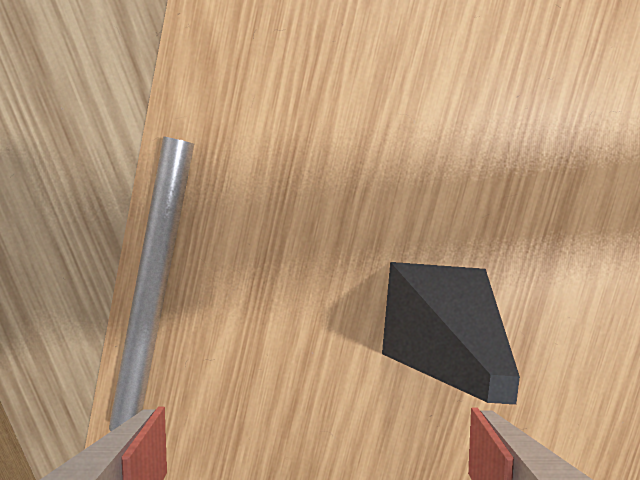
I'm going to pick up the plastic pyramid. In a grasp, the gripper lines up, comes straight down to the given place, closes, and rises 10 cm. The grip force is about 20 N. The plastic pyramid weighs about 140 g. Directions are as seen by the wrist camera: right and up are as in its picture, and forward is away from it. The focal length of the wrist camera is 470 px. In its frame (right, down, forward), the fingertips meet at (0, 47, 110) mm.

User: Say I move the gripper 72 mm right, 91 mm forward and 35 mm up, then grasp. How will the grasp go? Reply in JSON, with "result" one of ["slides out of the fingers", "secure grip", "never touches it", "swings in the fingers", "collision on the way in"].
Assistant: {"result": "never touches it"}

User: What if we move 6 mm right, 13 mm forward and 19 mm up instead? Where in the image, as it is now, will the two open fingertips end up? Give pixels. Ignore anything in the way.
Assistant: (205, 346) and (476, 347)

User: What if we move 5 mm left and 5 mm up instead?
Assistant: (143, 418) and (446, 419)
